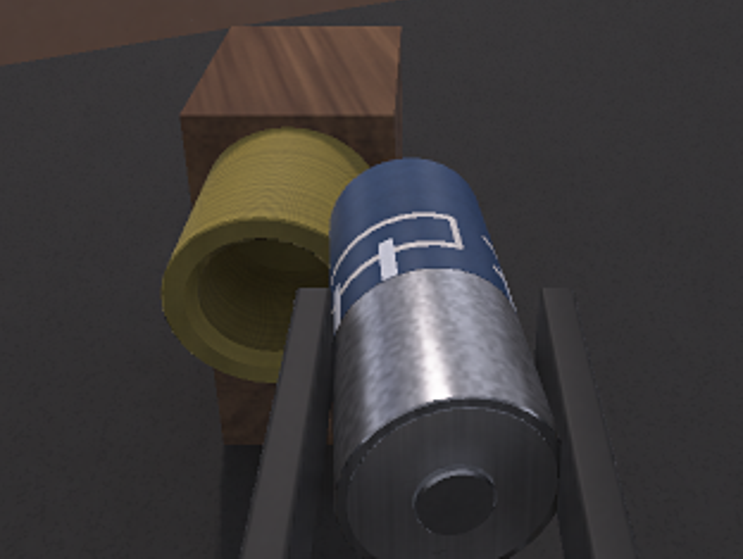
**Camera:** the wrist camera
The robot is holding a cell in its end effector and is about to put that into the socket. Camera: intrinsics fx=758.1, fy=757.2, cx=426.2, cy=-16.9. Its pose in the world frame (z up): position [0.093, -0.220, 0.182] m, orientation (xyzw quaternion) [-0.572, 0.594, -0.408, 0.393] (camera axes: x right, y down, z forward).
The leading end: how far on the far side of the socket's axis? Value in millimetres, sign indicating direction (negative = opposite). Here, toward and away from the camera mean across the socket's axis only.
-23.7

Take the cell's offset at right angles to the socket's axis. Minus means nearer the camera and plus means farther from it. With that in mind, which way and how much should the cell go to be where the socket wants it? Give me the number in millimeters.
+23.7 mm

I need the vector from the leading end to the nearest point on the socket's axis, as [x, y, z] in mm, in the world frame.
[1.0, 25.6, -19.7]

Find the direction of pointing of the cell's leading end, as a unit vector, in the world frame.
[0.99, 0.10, -0.07]

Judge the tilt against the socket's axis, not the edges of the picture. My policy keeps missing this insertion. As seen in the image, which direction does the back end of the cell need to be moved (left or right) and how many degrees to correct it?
Left, 7 degrees

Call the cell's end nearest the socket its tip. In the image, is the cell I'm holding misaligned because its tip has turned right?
No

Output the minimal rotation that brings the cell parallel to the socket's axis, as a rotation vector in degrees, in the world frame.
[0, -4, -8]

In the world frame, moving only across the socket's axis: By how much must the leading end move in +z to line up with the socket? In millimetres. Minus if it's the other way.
-19.7

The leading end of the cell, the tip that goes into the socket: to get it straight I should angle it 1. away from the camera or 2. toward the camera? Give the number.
2

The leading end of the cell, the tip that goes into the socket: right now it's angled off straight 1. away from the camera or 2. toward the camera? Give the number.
1

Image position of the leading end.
(405, 224)

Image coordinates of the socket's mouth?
(267, 305)

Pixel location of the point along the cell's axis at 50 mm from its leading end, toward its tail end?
(454, 494)

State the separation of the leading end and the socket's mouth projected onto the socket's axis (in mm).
1.9 mm

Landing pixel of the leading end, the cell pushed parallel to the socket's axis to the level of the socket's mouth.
(405, 217)
